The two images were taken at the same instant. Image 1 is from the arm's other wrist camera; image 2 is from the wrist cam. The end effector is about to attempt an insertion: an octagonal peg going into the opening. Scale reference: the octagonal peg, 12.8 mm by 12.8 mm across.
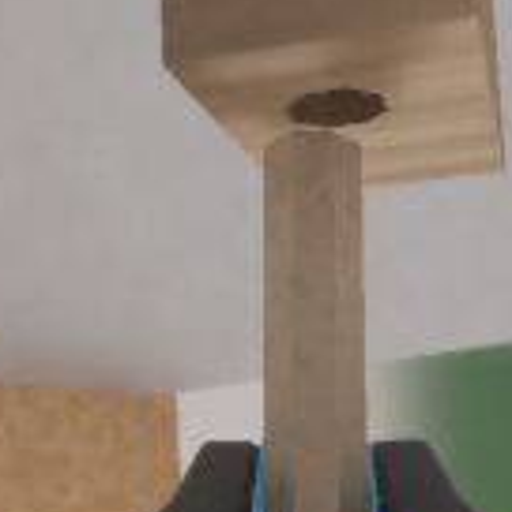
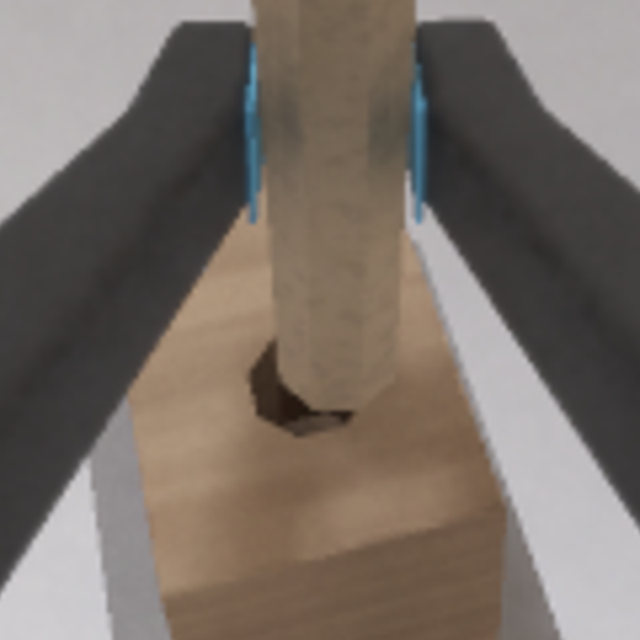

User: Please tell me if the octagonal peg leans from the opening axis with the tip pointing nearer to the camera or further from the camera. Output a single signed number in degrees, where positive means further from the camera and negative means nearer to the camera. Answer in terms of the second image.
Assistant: 6
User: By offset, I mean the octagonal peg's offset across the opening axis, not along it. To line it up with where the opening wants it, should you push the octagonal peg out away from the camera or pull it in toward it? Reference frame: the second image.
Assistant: Push out
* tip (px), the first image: x=312, y=151
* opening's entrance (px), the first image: x=336, y=109
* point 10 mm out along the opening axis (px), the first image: x=340, y=180
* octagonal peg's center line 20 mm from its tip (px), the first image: x=313, y=294
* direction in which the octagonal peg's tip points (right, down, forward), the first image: [-0.01, -0.98, 0.20]
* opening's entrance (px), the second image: x=308, y=380
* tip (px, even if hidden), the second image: x=337, y=358
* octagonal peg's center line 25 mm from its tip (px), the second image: x=336, y=239
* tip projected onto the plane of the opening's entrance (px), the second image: x=339, y=387
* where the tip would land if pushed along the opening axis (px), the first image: x=310, y=107
